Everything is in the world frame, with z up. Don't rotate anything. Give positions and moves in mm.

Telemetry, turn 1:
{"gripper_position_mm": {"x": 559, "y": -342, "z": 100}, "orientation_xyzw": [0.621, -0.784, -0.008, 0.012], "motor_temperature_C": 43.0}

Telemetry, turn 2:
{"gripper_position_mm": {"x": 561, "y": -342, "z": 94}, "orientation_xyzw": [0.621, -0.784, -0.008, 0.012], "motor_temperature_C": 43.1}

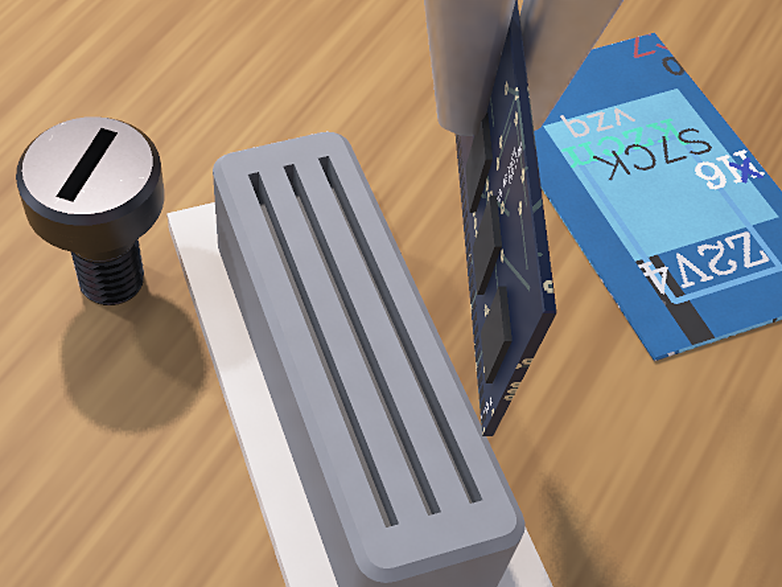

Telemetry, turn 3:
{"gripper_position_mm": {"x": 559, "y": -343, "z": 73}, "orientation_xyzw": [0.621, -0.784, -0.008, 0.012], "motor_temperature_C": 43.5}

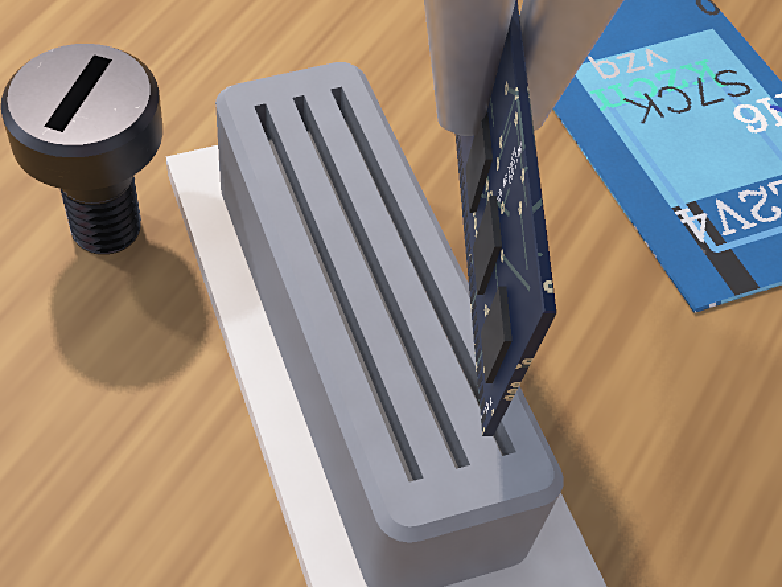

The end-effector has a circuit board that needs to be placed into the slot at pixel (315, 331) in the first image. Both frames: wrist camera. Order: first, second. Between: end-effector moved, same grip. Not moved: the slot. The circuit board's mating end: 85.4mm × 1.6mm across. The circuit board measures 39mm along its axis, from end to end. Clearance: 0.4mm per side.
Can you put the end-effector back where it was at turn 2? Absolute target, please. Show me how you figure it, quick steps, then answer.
Now at {"x": 559, "y": -343, "z": 73}
Move by {"x": 2, "y": 1, "z": 21}
x: 559 + 2 = 561
y: -343 + 1 = -342
z: 73 + 21 = 94
=> {"x": 561, "y": -342, "z": 94}
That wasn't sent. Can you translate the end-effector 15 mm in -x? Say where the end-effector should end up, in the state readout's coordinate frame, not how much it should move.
{"x": 544, "y": -343, "z": 73}
